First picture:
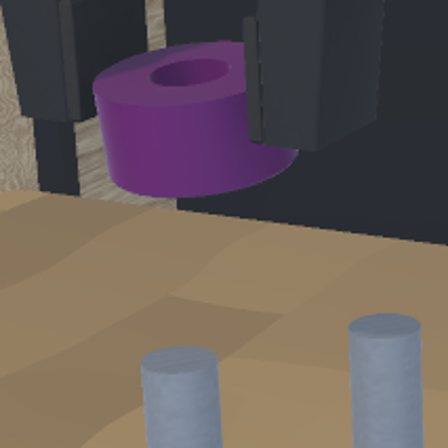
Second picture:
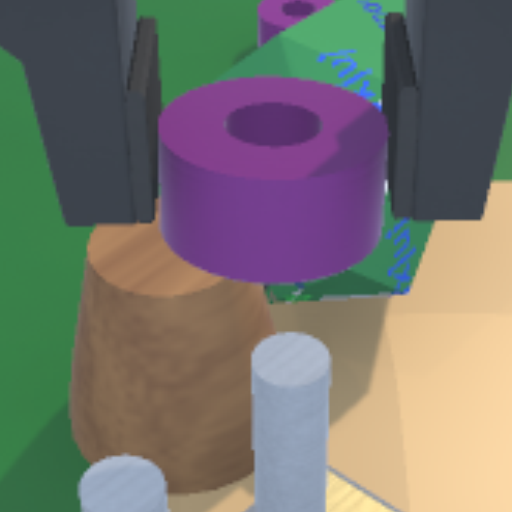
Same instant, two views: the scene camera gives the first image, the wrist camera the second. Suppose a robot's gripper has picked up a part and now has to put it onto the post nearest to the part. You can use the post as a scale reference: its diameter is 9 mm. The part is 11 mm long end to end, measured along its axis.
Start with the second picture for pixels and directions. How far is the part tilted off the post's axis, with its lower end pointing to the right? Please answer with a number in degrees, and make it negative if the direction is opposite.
-1.8
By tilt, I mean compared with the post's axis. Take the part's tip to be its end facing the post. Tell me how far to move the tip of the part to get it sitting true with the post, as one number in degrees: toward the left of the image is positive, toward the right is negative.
-1.8°
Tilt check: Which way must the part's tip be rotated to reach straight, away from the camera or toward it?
The tip must be rotated 6.8° away from the camera.
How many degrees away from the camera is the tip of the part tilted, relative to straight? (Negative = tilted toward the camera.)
-6.8°
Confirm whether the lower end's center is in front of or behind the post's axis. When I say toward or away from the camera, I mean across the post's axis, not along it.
In front
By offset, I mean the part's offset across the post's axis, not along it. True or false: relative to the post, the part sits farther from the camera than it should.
False
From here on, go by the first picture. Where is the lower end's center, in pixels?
(204, 162)
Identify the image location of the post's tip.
(179, 359)
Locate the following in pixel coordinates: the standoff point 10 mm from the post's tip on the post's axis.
(173, 280)
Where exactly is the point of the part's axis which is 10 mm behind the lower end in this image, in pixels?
(191, 81)
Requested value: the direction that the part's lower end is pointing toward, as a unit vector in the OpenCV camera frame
[0.07, 0.90, 0.43]
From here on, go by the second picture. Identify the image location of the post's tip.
(290, 359)
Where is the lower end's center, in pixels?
(271, 224)
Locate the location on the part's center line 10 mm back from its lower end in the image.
(273, 134)
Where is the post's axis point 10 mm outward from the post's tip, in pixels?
(290, 292)
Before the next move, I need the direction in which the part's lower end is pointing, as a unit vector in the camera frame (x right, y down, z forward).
[-0.01, 0.90, 0.43]
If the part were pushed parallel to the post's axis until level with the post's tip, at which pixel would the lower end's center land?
(273, 391)
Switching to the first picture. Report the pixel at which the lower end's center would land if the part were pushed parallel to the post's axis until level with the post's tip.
(216, 347)
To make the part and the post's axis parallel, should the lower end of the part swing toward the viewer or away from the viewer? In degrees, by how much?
Toward, 4.7°
